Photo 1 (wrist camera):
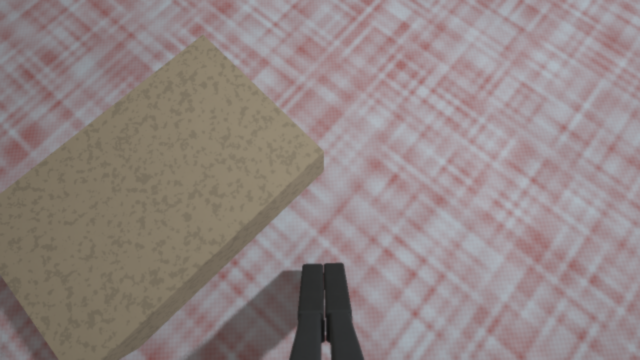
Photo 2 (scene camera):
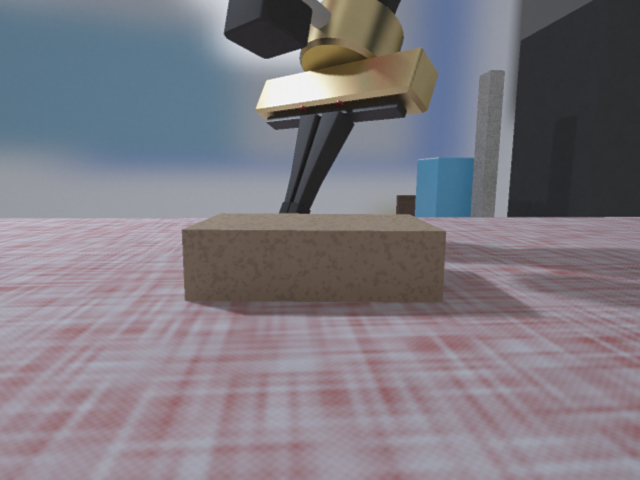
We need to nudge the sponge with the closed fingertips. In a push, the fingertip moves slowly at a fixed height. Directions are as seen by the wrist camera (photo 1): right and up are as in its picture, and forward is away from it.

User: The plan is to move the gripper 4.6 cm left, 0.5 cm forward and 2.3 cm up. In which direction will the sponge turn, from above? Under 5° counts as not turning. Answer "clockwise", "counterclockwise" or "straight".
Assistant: straight
